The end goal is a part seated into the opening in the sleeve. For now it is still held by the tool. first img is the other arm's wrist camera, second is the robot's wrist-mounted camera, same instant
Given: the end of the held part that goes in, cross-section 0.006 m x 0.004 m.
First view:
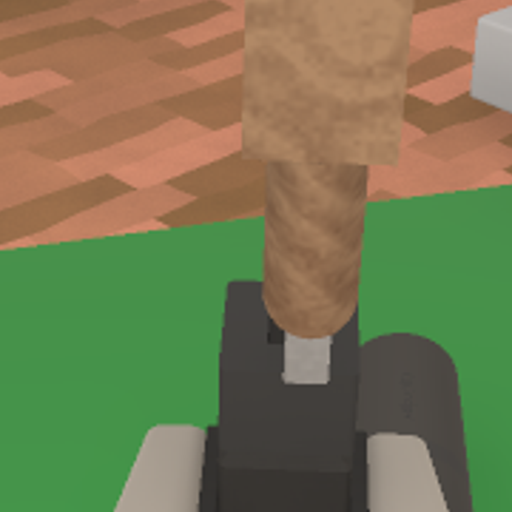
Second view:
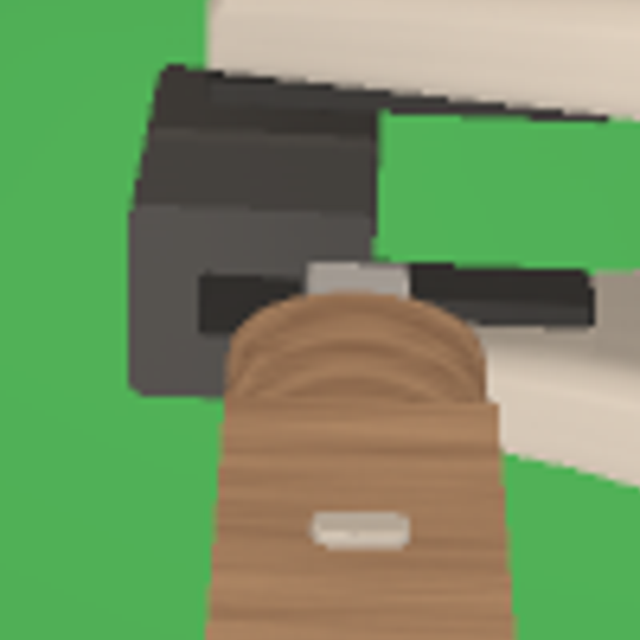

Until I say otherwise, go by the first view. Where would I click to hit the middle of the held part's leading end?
(306, 364)
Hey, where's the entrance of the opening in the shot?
(290, 325)
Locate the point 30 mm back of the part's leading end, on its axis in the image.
(323, 66)
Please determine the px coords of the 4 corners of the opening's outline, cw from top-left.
(269, 306), (313, 308), (312, 346), (267, 344)
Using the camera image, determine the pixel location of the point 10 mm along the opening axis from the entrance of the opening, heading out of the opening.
(294, 236)
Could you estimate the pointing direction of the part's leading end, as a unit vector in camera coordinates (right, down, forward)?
[-0.02, 0.80, 0.60]
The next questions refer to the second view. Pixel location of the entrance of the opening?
(249, 306)
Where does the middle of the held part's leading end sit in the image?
(357, 292)
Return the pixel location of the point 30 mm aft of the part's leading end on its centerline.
(356, 540)
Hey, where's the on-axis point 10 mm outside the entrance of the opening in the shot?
(239, 382)
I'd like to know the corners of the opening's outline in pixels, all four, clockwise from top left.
(199, 272), (301, 277), (299, 340), (198, 335)
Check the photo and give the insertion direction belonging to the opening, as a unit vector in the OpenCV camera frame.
[0.05, -0.51, 0.86]
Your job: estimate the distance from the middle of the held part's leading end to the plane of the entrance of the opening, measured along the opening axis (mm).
0 mm
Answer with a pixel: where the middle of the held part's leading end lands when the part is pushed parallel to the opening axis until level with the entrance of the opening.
(357, 289)
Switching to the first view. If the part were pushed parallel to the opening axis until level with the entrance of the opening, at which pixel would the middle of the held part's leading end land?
(305, 368)
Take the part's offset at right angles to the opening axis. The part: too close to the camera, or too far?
Too close
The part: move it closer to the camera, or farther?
Farther
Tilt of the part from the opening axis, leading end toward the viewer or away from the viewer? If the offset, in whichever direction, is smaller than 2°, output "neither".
neither
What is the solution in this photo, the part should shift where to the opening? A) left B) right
A
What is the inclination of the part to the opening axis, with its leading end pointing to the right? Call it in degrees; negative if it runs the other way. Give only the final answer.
-0.4
